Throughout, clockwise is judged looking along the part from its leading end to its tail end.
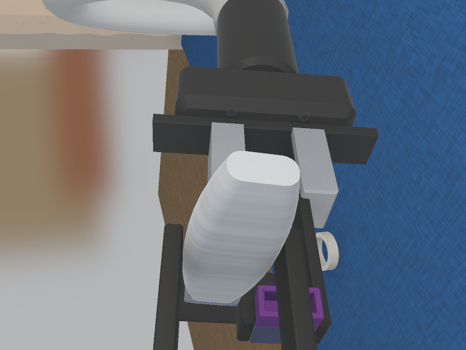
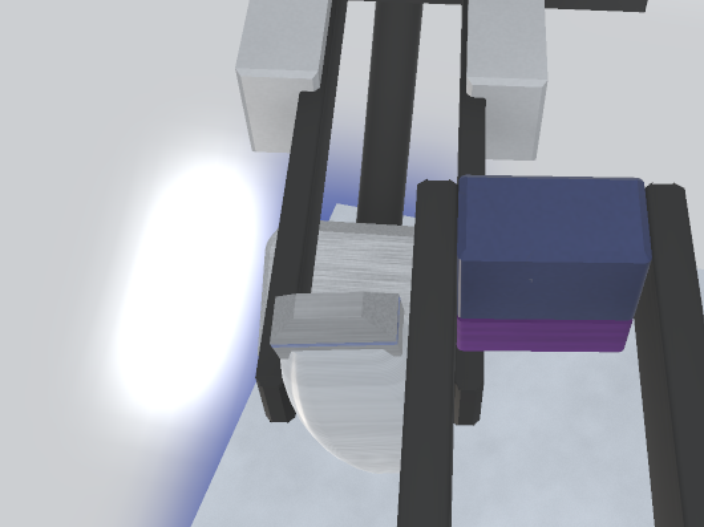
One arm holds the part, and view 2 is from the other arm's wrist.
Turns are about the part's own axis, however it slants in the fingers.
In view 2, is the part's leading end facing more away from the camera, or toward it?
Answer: Toward
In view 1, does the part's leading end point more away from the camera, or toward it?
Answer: Away
